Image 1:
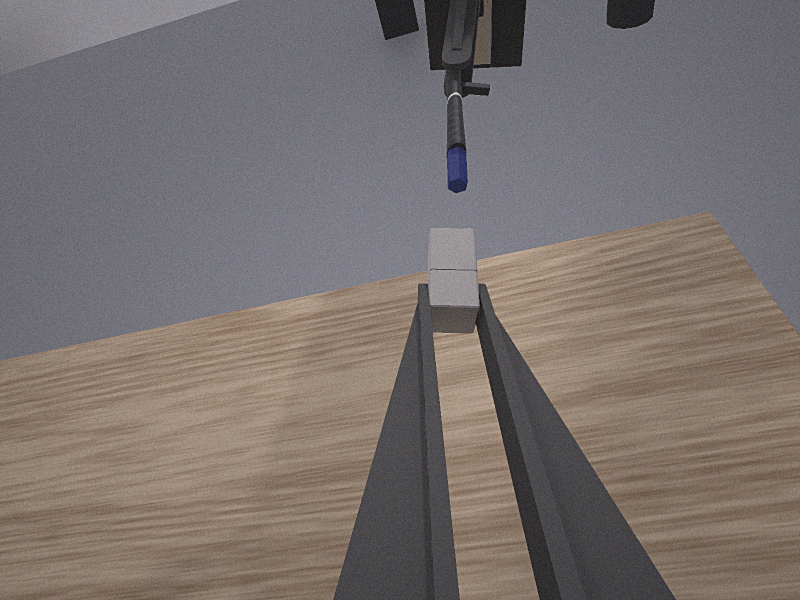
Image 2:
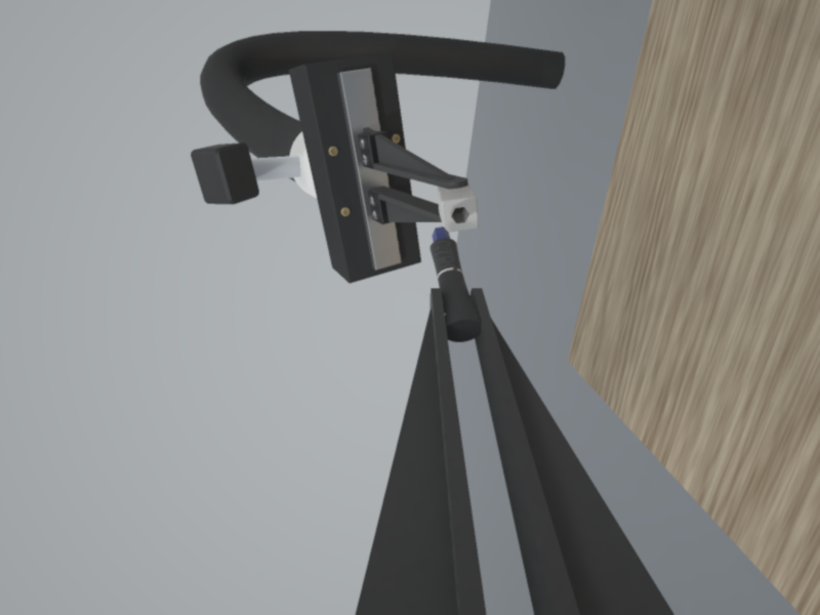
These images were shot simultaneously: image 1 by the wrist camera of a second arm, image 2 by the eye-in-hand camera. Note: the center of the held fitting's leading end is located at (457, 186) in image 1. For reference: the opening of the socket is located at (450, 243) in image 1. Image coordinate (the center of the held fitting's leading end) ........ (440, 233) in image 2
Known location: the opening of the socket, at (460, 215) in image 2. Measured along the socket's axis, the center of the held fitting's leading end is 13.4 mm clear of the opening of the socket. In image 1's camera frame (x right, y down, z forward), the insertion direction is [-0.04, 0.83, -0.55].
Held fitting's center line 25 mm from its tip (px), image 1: (455, 128)
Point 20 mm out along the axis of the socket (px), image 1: (449, 192)
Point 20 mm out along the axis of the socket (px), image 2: (466, 232)
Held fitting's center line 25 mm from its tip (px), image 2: (446, 260)
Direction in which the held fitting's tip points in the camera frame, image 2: [-0.02, -0.45, 0.89]
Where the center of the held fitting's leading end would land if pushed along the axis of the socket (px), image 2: (437, 222)
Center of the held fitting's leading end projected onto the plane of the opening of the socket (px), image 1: (459, 222)
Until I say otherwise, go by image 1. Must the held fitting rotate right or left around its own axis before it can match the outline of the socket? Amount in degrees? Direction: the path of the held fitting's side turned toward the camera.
4° left
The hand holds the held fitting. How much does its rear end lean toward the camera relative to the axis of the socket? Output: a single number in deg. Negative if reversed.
0
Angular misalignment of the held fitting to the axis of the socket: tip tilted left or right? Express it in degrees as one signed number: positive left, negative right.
0
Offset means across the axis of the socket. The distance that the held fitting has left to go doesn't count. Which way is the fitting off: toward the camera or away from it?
Toward the camera, 8 mm.
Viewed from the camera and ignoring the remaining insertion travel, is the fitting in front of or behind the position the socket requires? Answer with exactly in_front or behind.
in_front
